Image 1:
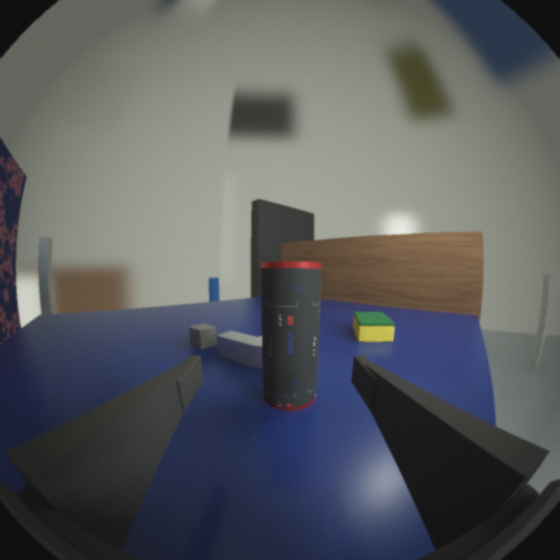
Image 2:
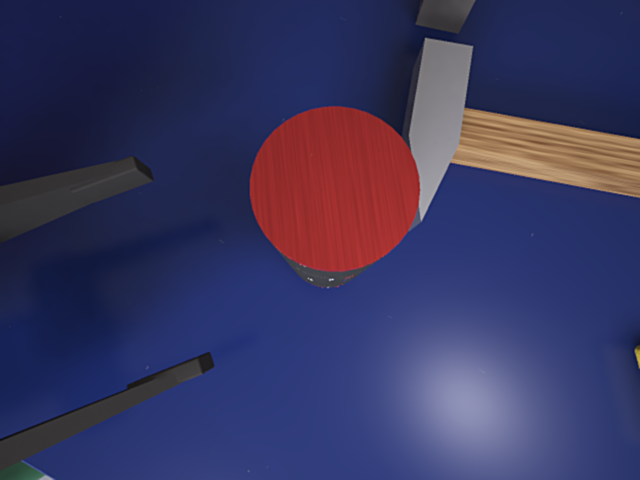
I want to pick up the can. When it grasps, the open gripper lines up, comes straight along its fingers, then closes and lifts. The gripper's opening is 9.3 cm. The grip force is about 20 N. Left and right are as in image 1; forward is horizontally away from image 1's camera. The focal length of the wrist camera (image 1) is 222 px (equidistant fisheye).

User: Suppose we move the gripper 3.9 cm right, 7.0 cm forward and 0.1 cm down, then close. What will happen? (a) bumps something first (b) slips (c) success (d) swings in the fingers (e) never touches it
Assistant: a

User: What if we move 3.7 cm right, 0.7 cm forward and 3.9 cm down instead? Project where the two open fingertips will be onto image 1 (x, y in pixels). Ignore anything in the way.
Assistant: (263, 416) and (388, 405)

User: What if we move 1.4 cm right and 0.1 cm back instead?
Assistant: (224, 371) and (373, 367)
